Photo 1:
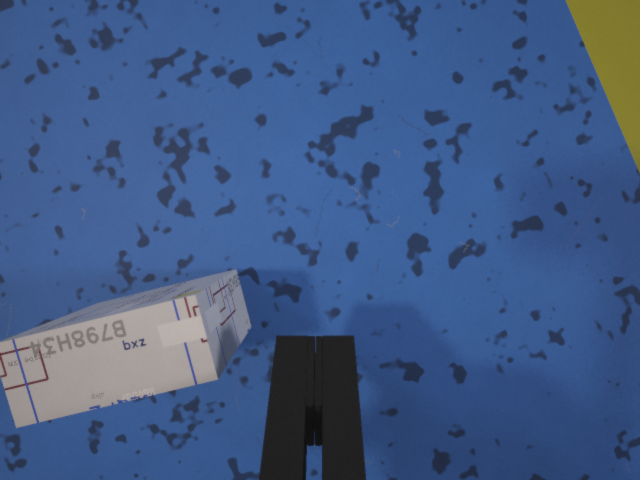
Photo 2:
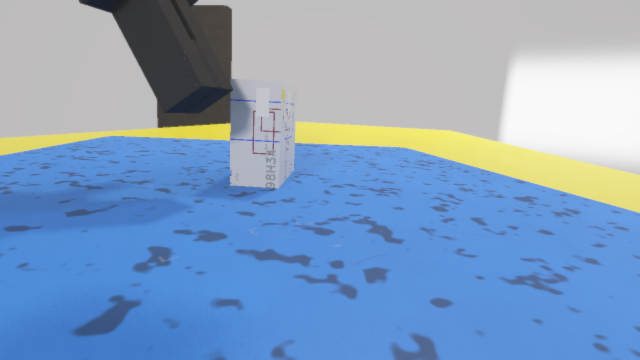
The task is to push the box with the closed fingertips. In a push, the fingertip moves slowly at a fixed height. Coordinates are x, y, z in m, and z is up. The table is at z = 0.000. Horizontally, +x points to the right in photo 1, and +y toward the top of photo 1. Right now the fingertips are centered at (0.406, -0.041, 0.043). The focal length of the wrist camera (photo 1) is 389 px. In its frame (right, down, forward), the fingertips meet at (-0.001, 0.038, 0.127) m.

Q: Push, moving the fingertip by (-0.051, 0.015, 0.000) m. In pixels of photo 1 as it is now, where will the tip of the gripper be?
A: (160, 311)

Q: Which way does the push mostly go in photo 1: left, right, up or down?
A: left

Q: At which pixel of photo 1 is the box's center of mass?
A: (146, 334)

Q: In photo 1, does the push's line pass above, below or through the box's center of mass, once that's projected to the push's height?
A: Above it

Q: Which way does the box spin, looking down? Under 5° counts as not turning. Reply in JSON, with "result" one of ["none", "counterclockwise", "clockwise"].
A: {"result": "counterclockwise"}

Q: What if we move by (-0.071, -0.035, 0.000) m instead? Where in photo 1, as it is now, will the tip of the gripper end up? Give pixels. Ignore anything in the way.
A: (102, 460)

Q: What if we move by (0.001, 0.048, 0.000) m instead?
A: (316, 211)

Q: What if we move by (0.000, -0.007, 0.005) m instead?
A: (315, 386)

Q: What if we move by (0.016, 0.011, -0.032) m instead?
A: (355, 301)
